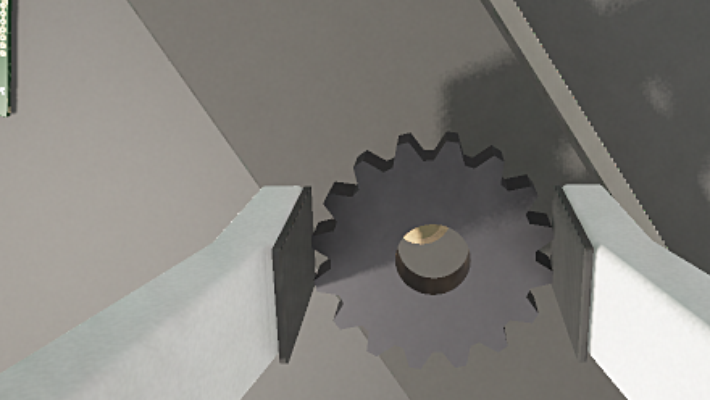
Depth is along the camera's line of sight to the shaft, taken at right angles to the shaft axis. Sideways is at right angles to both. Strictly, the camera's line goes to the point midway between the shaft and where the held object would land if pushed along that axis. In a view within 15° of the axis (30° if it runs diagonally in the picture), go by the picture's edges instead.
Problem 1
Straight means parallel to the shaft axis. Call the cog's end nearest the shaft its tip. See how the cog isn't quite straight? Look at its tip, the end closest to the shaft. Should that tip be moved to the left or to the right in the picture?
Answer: Right

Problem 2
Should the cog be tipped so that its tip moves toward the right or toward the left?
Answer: Its tip should move toward the right.

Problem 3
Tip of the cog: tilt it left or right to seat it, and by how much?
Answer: Right by 6°

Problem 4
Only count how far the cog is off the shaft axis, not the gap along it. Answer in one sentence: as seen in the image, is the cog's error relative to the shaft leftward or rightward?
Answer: Its error is rightward.
